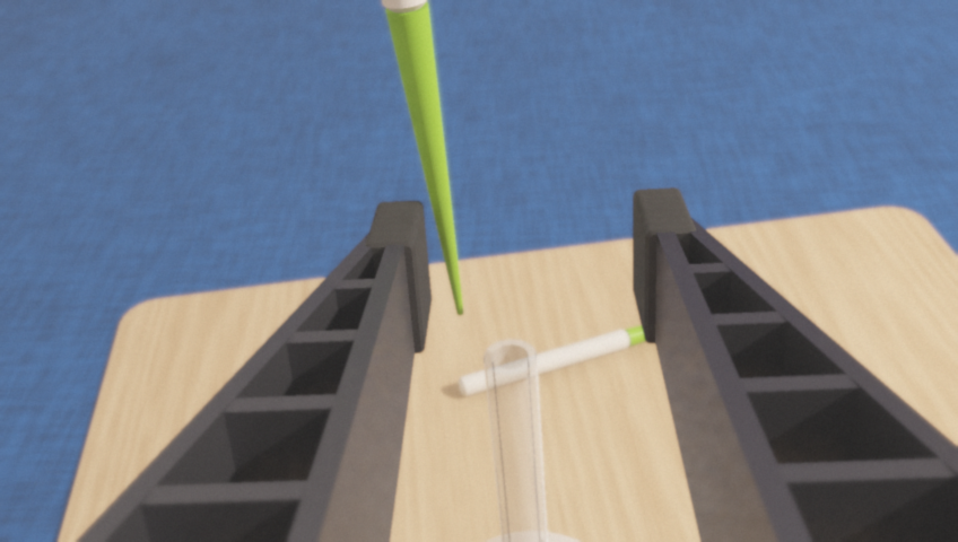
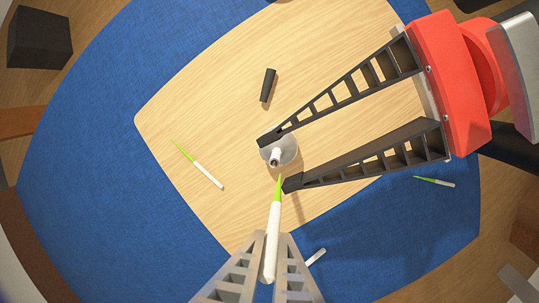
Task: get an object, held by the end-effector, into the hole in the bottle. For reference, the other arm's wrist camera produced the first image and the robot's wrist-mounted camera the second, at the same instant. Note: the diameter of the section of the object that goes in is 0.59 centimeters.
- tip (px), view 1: (460, 313)
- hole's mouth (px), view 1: (510, 356)
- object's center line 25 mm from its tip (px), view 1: (437, 181)
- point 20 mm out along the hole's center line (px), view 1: (502, 263)
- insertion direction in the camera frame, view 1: [0.08, 0.80, 0.59]
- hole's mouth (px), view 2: (273, 163)
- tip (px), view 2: (280, 173)
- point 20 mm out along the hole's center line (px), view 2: (272, 169)
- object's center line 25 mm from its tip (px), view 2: (278, 185)
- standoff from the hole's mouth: 12.6 mm
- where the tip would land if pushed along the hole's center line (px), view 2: (280, 169)
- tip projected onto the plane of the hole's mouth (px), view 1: (466, 370)
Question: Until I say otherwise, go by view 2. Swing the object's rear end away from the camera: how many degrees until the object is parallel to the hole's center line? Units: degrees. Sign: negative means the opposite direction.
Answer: -4
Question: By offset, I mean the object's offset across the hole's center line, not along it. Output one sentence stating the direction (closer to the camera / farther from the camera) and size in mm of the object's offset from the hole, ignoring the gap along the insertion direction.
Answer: The object is 4.2 mm farther from the camera.
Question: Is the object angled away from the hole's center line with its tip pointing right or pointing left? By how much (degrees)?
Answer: 0°
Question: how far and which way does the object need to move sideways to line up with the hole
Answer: 6.9 mm left
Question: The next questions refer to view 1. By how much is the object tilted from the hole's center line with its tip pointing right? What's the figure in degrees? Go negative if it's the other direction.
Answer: 3
